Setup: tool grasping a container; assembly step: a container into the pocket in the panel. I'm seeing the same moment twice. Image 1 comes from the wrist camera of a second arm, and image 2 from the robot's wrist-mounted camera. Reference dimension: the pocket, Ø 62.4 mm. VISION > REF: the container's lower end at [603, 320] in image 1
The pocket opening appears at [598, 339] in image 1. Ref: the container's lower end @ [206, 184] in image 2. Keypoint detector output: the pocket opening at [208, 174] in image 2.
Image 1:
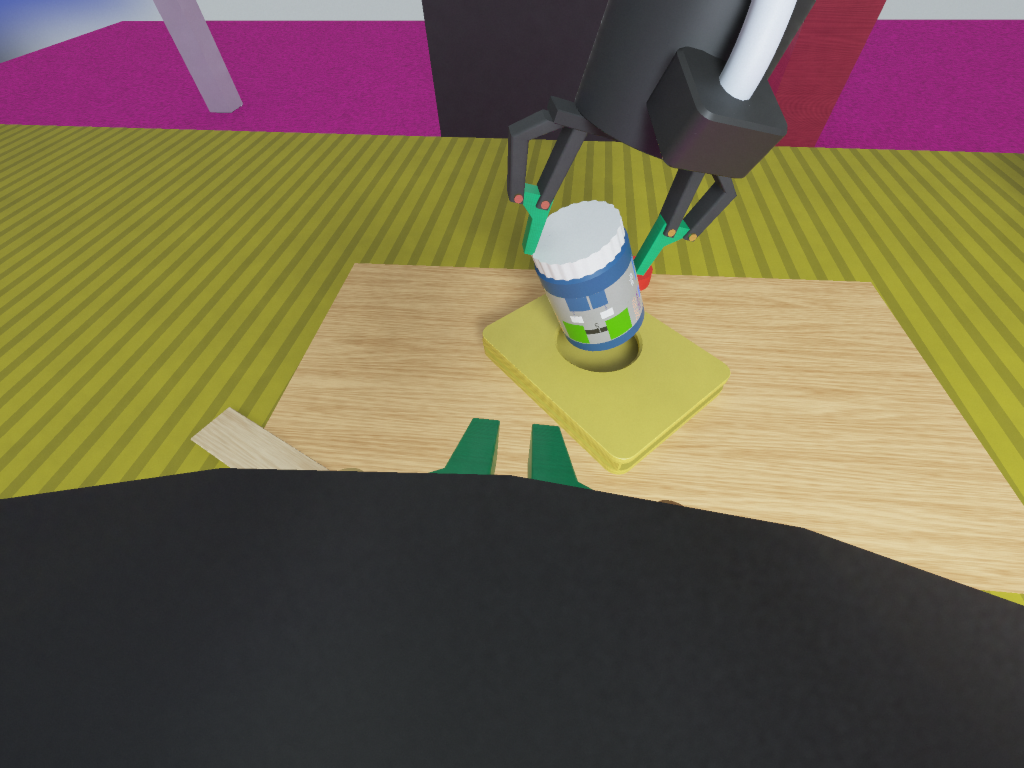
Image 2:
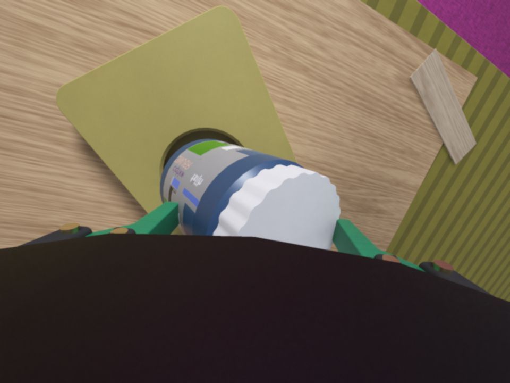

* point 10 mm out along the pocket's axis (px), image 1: [599, 329]
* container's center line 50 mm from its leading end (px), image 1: [585, 269]
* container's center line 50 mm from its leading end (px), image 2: [249, 213]
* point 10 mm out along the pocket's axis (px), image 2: [209, 178]
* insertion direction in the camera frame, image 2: [-0.25, -0.33, 0.91]
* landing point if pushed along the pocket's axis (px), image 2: [205, 177]
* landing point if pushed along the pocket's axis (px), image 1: [599, 337]
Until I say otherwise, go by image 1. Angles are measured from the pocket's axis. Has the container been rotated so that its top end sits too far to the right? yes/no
no
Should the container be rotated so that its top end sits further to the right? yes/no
yes
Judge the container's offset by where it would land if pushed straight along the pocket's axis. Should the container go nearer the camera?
Yes
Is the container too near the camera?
No
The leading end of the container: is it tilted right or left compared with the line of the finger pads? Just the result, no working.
right
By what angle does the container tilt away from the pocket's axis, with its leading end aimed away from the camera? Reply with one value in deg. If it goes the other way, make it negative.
7.9
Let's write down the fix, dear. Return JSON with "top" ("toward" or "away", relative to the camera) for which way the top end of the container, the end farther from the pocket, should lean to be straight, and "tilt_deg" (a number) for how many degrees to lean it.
{"top": "away", "tilt_deg": 7.9}
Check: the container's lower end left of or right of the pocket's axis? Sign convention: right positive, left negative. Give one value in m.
0.001
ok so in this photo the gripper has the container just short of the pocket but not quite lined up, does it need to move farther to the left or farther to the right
farther to the left
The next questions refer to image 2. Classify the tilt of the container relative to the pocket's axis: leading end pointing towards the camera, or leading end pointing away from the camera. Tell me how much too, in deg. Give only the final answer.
towards, 3.8°
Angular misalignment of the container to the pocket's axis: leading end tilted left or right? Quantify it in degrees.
left, 20.5°
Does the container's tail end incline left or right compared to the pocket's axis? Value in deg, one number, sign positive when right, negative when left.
20.5
